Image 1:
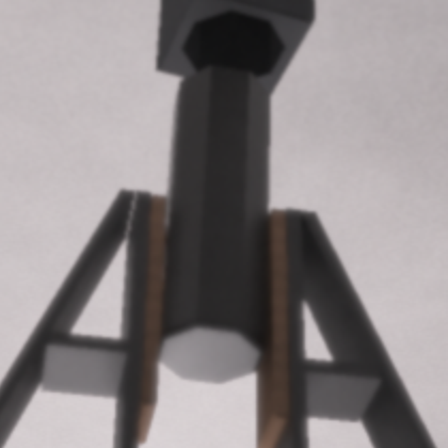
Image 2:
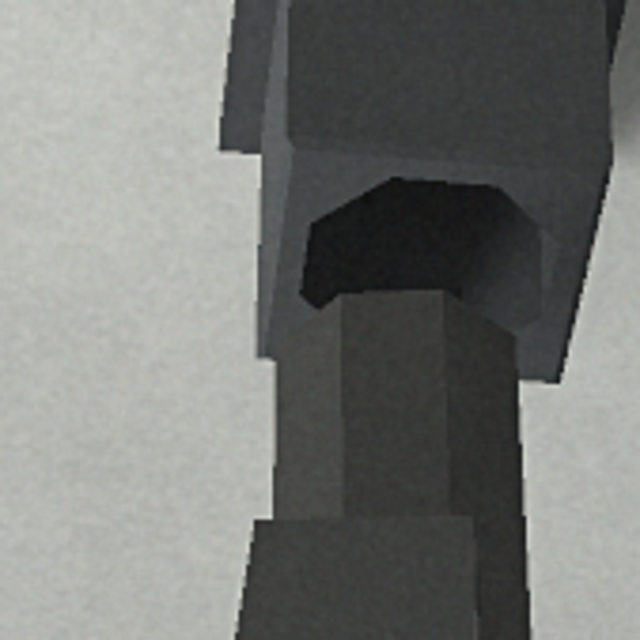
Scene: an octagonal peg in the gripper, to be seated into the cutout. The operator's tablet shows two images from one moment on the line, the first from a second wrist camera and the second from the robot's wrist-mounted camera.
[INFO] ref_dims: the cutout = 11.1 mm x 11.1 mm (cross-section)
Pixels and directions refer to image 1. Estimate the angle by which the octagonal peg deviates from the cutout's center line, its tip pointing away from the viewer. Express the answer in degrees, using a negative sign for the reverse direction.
+1

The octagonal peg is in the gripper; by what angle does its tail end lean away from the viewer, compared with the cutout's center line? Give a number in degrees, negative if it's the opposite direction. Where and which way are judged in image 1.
-1

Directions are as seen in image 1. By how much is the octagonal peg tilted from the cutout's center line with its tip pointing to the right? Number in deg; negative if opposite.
+1

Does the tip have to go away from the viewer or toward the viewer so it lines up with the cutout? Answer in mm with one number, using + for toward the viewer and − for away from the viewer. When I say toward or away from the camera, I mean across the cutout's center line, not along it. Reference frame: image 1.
+1

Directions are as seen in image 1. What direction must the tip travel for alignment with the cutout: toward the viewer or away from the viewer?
Toward

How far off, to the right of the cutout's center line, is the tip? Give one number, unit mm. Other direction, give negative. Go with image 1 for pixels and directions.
-1

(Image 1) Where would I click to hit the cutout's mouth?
[233, 48]

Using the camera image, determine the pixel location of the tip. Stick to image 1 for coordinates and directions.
[222, 97]

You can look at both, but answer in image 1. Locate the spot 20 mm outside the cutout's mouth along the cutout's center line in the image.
[230, 183]

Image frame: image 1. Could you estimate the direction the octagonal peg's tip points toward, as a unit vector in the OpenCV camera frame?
[0.05, -0.78, 0.63]

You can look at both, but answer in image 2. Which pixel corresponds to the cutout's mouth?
[428, 270]

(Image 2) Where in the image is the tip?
[397, 365]

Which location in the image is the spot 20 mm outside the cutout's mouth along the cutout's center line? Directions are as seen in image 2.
[431, 617]

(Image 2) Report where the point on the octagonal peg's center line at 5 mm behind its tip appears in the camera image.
[399, 450]

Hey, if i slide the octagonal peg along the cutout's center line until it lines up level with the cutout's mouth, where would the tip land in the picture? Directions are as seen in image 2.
[397, 257]

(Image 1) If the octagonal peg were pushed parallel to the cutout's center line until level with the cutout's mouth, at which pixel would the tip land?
[223, 55]
